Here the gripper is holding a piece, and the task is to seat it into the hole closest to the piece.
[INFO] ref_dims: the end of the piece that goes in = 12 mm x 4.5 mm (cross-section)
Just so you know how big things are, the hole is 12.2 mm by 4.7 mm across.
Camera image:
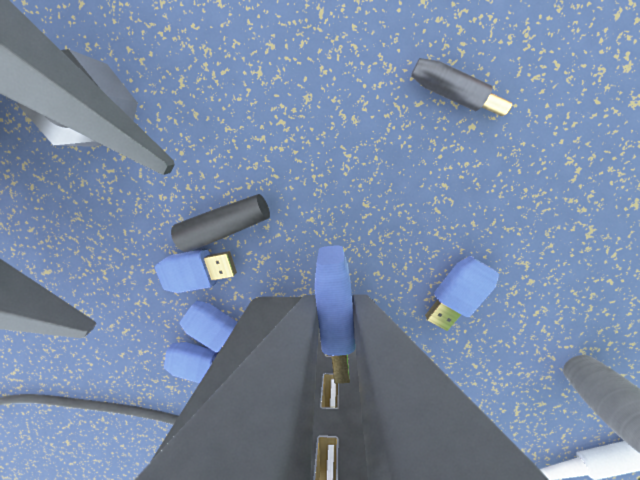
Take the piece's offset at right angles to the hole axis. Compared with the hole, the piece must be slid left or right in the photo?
Left
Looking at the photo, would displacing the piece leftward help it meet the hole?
Yes
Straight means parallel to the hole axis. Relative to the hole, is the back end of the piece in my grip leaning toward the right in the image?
No
